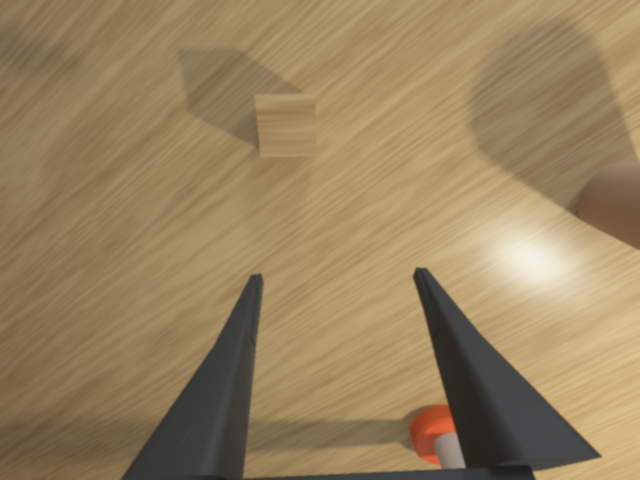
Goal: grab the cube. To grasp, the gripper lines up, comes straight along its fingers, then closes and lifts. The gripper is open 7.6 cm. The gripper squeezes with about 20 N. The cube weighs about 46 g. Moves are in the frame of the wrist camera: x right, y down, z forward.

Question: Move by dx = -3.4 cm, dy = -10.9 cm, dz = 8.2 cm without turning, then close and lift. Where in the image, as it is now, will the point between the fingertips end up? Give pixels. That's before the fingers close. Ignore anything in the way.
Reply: [288, 124]

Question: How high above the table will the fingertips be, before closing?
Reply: 2.3 cm

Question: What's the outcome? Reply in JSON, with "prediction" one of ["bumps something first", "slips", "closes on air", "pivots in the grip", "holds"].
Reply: {"prediction": "holds"}
